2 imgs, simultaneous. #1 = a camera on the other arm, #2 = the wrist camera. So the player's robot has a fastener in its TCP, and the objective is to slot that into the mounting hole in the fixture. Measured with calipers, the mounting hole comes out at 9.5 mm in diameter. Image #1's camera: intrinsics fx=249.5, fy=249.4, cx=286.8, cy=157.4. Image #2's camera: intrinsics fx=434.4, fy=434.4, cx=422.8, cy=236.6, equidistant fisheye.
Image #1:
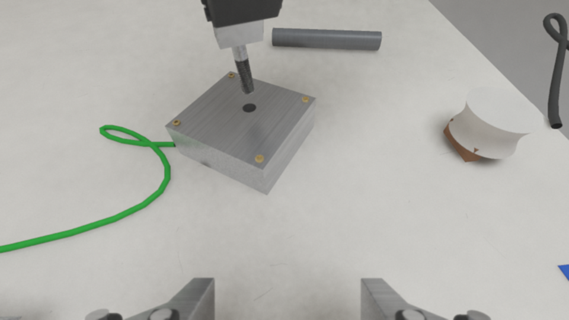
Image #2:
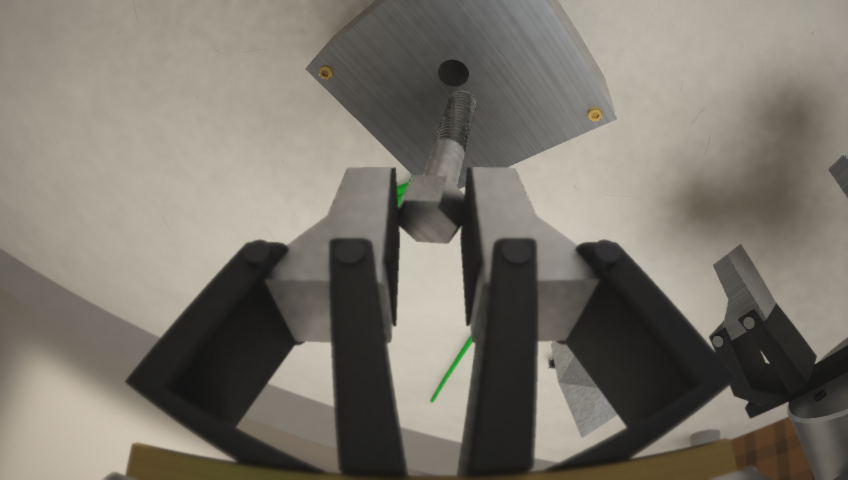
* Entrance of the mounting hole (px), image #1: (249, 107)
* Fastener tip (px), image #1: (248, 90)
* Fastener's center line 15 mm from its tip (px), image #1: (243, 68)
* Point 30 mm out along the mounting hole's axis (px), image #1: (241, 67)
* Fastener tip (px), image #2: (462, 102)
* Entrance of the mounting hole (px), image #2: (453, 73)
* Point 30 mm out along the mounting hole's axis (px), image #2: (437, 128)
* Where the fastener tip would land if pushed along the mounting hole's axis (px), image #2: (469, 73)
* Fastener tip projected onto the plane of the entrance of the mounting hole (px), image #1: (252, 112)
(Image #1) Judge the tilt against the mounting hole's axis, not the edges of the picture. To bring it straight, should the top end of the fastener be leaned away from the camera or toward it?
Lean it 2 degrees toward the camera.
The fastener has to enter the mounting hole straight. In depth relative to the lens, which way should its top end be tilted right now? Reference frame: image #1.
Toward the lens
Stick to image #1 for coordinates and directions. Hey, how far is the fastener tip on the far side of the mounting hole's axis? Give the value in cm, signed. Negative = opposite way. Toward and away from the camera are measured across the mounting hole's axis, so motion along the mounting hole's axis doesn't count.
-0.48
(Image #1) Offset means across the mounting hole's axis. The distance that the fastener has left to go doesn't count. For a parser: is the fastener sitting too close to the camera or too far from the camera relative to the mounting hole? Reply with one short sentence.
It is too close to the camera.
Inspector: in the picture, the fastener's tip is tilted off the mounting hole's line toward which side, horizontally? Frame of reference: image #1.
Right
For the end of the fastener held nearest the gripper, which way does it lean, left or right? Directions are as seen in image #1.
left
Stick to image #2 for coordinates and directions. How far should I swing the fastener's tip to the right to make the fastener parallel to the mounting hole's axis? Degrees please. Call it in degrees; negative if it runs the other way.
-2
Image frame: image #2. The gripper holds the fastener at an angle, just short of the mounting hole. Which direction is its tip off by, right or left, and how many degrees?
Right, 2 degrees
